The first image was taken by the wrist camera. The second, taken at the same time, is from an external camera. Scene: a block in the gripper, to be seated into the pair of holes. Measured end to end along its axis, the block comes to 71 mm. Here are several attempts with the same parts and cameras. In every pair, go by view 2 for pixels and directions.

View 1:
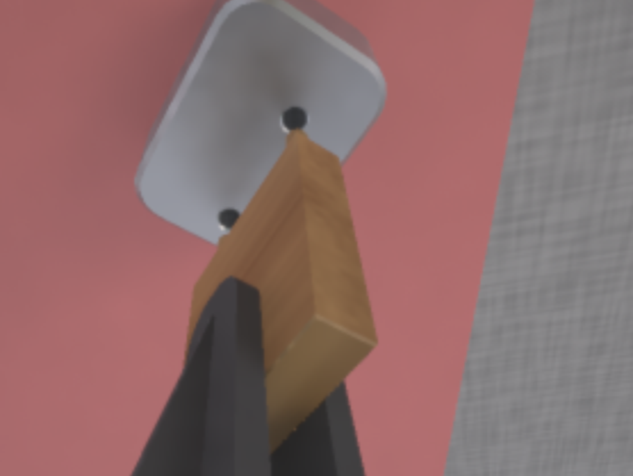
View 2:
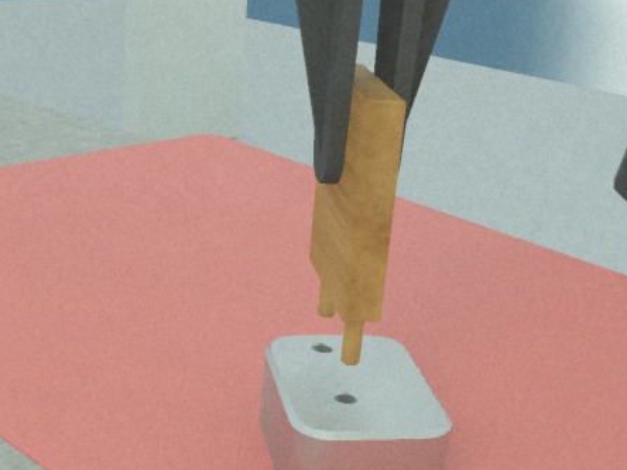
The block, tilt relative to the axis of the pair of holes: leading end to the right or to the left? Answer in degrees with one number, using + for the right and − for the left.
0

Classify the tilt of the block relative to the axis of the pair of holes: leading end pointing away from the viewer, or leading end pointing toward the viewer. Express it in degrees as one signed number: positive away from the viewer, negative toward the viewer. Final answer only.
0

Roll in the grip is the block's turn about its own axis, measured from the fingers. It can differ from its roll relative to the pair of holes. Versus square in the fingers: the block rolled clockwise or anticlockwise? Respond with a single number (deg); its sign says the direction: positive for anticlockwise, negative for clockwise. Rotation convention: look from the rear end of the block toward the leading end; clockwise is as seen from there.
0

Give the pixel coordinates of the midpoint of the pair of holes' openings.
(334, 371)

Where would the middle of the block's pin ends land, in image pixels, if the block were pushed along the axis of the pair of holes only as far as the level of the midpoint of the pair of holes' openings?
(334, 371)

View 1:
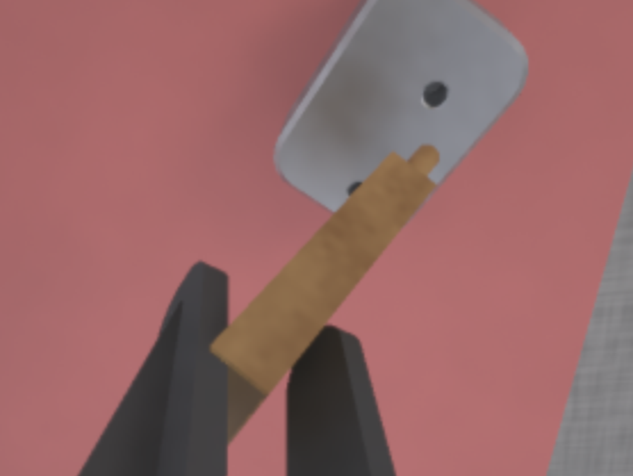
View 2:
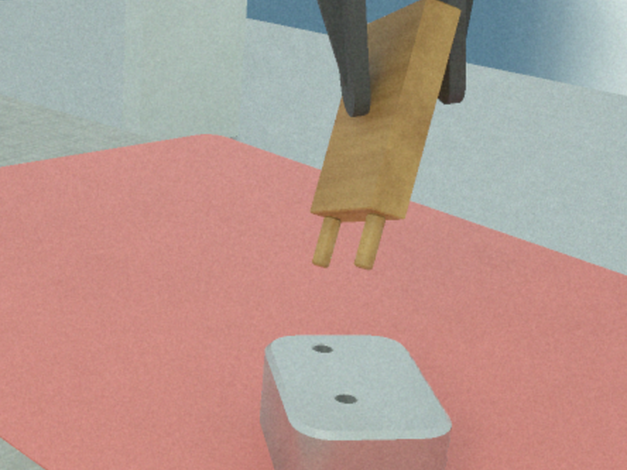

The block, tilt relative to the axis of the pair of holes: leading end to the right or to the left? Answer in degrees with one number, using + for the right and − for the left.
-9

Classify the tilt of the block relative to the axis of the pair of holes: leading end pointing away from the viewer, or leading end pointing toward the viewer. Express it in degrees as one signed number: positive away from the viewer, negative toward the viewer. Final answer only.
-26

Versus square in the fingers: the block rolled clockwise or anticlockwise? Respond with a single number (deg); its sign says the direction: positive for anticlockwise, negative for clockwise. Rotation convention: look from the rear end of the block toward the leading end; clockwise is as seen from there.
13

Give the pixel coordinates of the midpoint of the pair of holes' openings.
(334, 371)

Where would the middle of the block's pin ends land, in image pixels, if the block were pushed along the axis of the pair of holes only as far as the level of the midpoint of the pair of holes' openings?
(330, 367)

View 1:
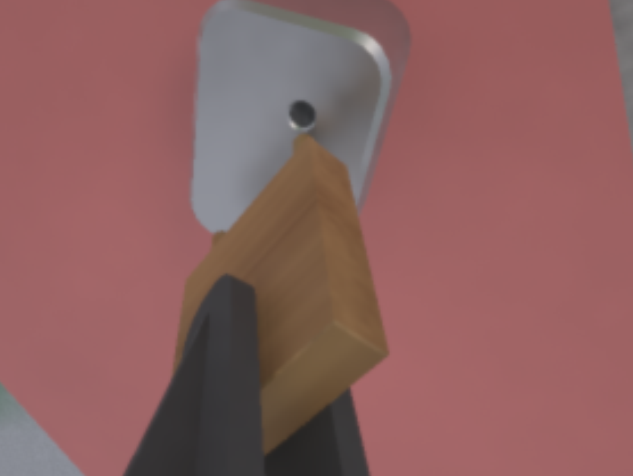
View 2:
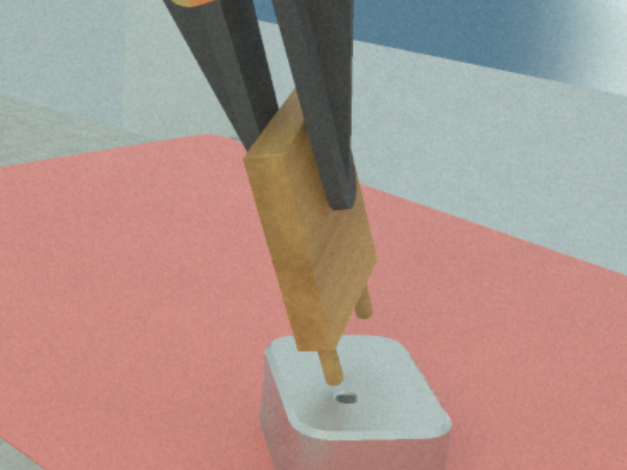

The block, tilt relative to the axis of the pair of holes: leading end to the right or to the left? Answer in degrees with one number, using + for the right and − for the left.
17

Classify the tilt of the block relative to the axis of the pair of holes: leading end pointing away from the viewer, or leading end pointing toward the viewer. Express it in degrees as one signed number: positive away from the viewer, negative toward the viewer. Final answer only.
11

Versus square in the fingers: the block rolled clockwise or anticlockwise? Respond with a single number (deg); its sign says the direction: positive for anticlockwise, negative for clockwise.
-7

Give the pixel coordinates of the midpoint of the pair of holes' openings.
(334, 371)

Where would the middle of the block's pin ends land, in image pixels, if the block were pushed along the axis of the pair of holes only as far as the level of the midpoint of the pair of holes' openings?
(348, 367)
